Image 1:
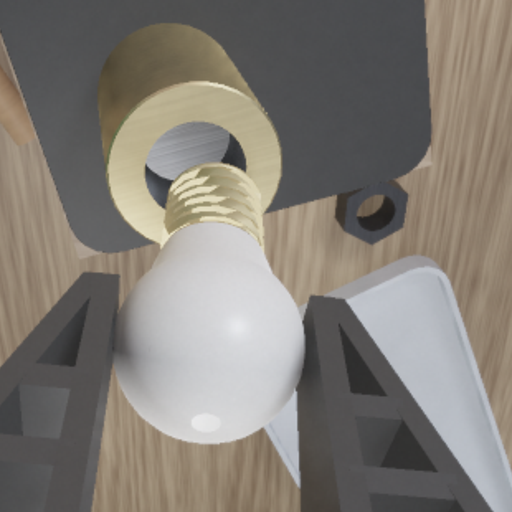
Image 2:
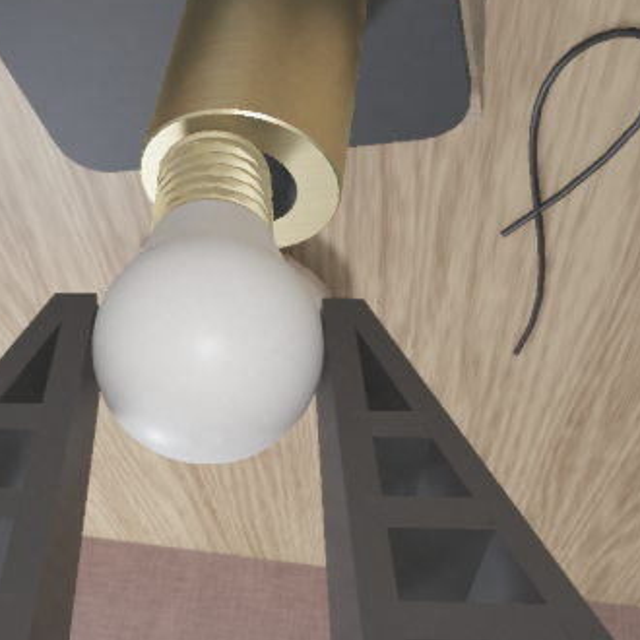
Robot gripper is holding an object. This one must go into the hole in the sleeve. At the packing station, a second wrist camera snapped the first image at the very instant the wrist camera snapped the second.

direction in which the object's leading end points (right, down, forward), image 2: [0.02, -0.70, 0.72]
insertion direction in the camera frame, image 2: [0.17, -0.83, 0.53]
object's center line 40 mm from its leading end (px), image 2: [207, 379]
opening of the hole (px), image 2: [238, 187]
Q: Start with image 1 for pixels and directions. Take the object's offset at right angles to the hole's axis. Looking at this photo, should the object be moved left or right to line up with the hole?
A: It should be moved left.
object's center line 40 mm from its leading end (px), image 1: [207, 373]
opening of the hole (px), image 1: [196, 171]
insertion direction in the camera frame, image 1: [-0.17, -0.53, 0.83]
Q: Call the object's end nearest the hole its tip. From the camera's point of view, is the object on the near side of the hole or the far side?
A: The far side.
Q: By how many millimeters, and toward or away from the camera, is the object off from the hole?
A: 5.3 mm away from the camera.
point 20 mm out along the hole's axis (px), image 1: [214, 221]
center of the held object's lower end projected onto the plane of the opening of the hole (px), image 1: [212, 195]
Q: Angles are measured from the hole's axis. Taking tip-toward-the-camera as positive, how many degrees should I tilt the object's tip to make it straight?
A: -8 degrees
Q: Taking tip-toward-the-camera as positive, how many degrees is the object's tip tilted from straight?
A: 8 degrees
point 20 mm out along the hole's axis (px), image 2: [215, 294]
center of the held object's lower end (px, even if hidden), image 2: [214, 176]
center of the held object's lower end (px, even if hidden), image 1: [214, 200]
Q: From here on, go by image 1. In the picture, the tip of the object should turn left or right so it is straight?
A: left
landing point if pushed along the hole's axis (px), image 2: [216, 165]
